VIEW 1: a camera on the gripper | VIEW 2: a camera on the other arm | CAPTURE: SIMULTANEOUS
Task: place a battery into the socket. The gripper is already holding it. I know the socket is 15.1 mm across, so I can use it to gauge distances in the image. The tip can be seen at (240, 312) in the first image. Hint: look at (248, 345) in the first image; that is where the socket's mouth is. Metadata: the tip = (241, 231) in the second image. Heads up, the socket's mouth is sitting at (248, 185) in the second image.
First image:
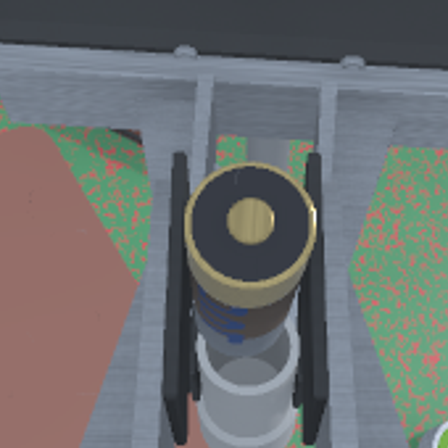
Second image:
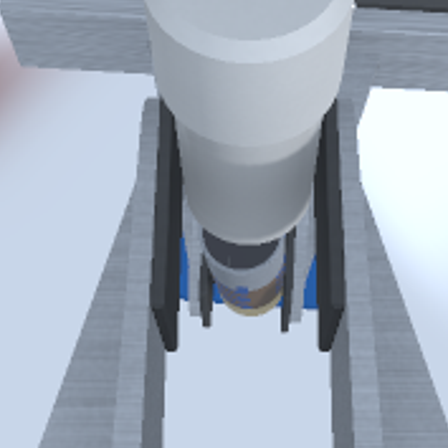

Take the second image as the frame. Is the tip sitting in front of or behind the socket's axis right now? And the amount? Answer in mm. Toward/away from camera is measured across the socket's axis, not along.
2 mm behind
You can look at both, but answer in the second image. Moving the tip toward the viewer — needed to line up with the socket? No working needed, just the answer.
yes
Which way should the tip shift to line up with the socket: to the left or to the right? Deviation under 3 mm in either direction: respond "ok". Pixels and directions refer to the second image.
ok
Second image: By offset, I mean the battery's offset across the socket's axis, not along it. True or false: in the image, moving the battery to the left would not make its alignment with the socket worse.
False
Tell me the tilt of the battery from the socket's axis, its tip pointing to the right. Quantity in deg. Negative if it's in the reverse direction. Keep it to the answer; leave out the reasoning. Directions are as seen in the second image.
-2.2
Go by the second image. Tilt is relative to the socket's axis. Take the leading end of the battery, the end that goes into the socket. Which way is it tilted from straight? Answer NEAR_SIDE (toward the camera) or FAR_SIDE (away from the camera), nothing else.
NEAR_SIDE
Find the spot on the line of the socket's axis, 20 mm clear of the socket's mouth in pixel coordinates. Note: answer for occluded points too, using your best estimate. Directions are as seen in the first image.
(248, 304)
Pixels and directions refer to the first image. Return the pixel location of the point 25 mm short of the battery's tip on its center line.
(244, 275)
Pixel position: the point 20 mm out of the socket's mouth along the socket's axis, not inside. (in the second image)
(248, 239)
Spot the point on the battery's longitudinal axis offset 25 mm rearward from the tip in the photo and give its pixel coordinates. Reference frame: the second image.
(247, 260)
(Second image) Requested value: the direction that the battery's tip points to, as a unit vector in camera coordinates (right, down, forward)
[-0.03, -0.30, -0.95]
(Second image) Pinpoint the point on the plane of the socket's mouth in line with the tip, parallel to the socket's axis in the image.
(240, 172)
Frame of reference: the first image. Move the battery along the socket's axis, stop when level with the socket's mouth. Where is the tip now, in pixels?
(240, 356)
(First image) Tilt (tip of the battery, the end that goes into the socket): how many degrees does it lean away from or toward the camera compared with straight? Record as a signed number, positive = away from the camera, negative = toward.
10.0°
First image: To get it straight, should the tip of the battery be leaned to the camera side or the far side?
Lean it 10.0° to the camera side.
